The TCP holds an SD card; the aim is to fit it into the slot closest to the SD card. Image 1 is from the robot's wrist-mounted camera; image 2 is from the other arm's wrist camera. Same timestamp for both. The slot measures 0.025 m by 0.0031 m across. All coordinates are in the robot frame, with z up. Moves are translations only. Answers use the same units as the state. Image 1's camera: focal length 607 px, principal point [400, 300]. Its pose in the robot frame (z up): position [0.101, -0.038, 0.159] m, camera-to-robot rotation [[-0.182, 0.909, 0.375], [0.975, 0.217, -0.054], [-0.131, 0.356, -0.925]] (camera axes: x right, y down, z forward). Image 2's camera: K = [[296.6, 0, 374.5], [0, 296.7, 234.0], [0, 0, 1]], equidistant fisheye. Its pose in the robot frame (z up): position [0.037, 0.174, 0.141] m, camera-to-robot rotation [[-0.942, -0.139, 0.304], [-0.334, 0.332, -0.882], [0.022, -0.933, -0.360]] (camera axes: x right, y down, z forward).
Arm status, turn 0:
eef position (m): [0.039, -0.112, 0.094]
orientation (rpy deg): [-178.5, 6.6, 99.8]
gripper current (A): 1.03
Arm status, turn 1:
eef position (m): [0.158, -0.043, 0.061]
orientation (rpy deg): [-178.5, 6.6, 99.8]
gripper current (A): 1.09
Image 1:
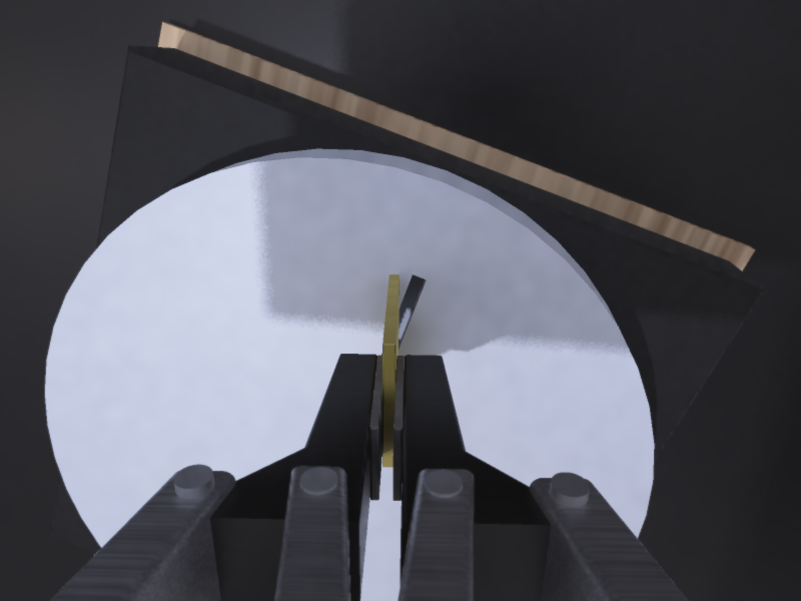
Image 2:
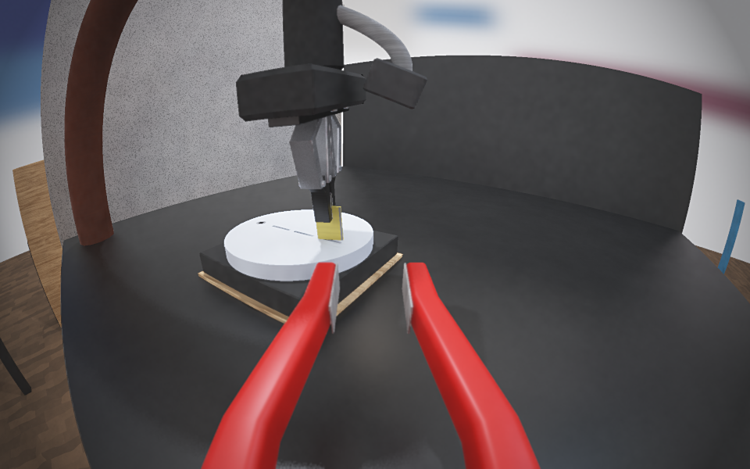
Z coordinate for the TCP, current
0.061 m
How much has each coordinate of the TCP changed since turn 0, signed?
[0.119, 0.069, -0.033]
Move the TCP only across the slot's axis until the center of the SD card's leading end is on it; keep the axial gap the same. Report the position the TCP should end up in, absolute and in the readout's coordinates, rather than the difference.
[0.158, -0.042, 0.061]
